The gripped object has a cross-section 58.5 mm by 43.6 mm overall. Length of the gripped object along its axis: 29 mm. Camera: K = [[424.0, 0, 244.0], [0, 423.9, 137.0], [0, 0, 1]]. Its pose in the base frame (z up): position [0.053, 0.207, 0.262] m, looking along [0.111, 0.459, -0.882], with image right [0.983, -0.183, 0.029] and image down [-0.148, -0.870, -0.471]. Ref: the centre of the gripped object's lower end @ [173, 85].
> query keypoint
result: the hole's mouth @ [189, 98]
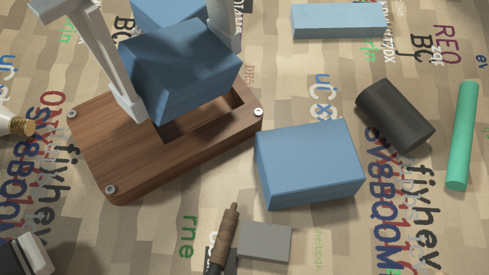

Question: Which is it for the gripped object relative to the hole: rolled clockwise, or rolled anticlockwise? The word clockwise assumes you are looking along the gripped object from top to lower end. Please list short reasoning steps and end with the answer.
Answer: Across its lower end, its midline runs from [153, 63] to [195, 108]
Matched to the hole, that would run from [158, 61] to [189, 110]
So it's rolled about 11° anticlockwise
=> Anticlockwise
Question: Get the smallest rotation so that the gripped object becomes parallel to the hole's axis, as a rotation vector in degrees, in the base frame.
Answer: [6, -20, 0]
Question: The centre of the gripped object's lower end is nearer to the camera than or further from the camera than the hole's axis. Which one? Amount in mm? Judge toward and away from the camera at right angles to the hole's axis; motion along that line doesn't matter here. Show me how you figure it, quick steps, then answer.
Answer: Lower end at [173, 85], hole at [189, 98]
Gap along the axis ≈ 22.8 mm
Pushed straight in, it lands at [177, 104]
Its miss has a component of 4.1 px nearer to the camera
Scale that way ≈ 1.24 px/mm
Offset = 4.1 / 1.24 = 3.3 mm
=> 3.3 mm nearer
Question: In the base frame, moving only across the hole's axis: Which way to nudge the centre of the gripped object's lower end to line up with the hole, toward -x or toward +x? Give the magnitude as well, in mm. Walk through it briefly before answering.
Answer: Move to the right ≈ 8.5 mm, along [1.00, 0.03, 0.00]
Move further from the camera ≈ 3.3 mm, along [-0.03, 1.00, 0.00]
x: 8.5 × 1.0 + 3.3 × -0.03 = 8.4 mm
=> 8.4 mm +x
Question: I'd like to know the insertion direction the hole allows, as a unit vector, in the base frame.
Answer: [0.00, 0.00, -1.00]
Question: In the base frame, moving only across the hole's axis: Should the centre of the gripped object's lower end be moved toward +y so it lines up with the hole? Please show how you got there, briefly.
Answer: Move to the right ≈ 8.5 mm, along [1.00, 0.03, 0.00]
Move further from the camera ≈ 3.3 mm, along [-0.03, 1.00, 0.00]
y: 8.5 × 0.03 + 3.3 × 1.0 = 3.6 mm
=> Yes
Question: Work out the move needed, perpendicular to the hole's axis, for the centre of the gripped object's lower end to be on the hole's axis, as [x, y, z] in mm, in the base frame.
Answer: [8.4, 3.6, 0.0]
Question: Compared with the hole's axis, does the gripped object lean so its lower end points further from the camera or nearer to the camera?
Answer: Nearer
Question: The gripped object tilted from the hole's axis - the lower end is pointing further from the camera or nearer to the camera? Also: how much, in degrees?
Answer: 6 degrees nearer
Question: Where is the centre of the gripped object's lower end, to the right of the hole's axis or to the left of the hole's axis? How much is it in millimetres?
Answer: 8.5 mm left
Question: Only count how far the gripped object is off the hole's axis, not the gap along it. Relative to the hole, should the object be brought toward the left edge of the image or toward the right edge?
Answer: It should be brought toward the right edge.
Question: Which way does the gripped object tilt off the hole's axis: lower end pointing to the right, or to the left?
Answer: Left
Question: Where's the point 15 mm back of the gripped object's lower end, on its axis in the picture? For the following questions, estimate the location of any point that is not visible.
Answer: [179, 68]
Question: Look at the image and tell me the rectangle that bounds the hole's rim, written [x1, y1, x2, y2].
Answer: [134, 57, 245, 144]
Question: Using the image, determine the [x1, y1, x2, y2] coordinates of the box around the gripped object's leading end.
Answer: [115, 50, 226, 126]
